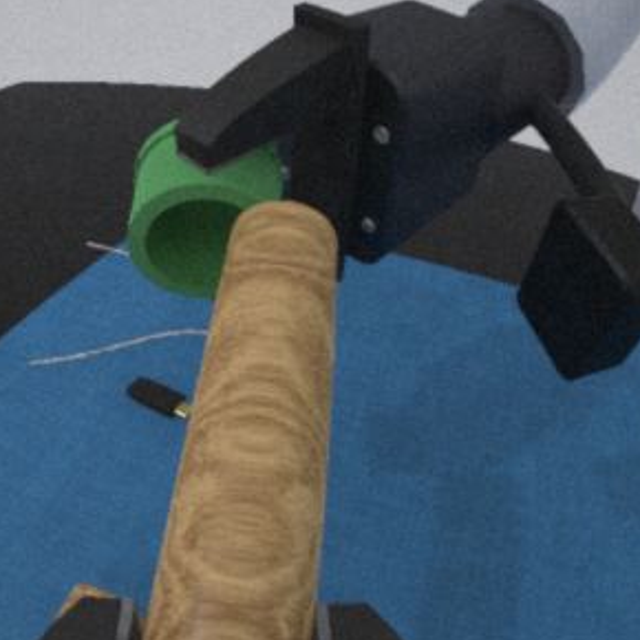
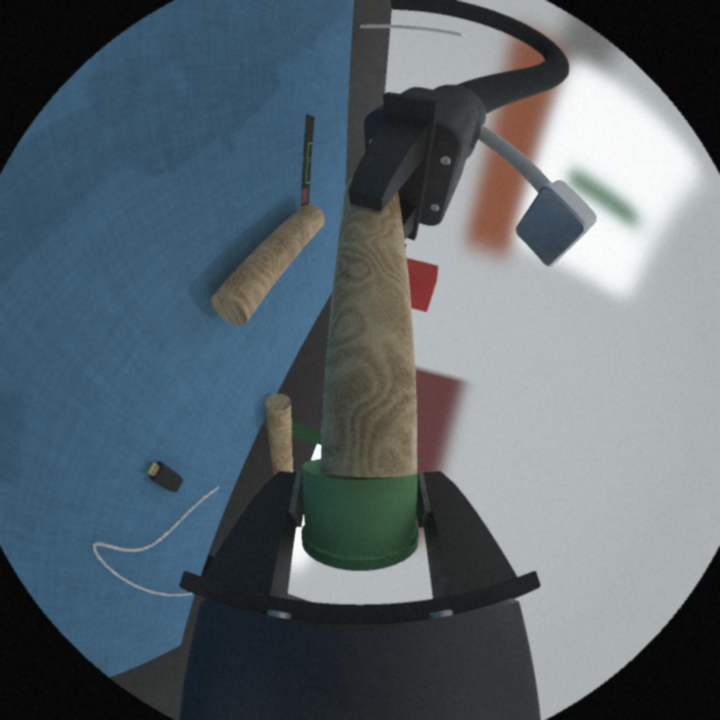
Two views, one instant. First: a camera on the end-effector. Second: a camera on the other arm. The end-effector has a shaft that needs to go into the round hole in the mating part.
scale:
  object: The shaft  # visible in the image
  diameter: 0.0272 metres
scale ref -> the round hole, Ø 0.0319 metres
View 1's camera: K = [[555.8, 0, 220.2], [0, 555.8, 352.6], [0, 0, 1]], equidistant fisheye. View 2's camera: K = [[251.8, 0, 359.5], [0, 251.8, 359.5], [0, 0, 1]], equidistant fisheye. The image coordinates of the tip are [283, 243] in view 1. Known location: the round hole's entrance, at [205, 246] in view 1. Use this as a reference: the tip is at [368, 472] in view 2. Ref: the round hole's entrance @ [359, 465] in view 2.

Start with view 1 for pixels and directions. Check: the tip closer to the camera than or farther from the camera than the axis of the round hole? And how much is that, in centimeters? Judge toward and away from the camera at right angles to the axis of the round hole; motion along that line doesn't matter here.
0.27 cm closer
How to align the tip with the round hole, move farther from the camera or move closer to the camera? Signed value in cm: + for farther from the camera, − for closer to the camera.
+0.27
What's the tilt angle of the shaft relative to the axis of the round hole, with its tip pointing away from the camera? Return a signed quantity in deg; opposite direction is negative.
+1
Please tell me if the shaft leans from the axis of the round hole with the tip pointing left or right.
Right
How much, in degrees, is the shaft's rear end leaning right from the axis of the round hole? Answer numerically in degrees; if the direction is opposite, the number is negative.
-8
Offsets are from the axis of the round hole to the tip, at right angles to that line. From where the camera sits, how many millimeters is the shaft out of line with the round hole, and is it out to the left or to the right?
20.0 mm, to the right
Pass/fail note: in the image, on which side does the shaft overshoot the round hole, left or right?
Right
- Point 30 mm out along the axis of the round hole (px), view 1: [201, 338]
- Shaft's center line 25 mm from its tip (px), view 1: [274, 316]
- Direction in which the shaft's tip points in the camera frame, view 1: [0.16, -0.79, 0.59]
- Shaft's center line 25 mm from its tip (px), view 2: [370, 387]
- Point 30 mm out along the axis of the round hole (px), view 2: [359, 383]
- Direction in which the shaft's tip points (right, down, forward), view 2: [-0.03, 0.94, -0.35]
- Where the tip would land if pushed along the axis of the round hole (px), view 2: [368, 479]
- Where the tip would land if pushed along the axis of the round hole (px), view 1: [283, 237]
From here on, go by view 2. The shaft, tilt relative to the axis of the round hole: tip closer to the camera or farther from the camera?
Closer
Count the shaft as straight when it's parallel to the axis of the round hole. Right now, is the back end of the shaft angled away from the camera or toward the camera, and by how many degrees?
Away from the camera, 8 degrees
